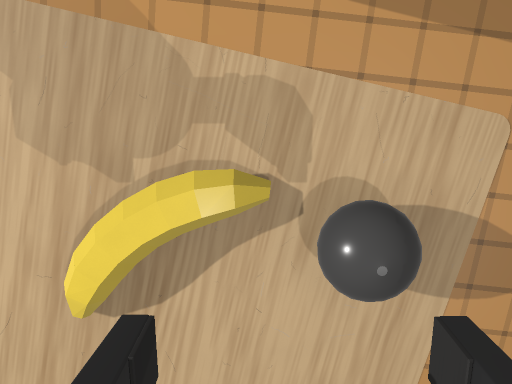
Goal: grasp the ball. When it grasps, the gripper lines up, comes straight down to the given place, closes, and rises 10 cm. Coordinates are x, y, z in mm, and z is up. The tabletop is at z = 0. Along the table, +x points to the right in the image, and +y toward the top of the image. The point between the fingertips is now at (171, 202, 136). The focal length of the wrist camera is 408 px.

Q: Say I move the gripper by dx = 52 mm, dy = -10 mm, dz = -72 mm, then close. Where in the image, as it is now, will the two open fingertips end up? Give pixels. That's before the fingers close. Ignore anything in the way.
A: (297, 280) and (475, 281)

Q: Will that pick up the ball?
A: No.

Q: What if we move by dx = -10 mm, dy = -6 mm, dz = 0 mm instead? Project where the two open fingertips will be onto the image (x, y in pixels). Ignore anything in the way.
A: (126, 361) and (396, 362)

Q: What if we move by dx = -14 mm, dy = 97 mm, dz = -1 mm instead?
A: (86, 26) and (411, 24)

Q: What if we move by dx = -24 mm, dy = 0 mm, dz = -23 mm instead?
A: (108, 310) and (342, 311)
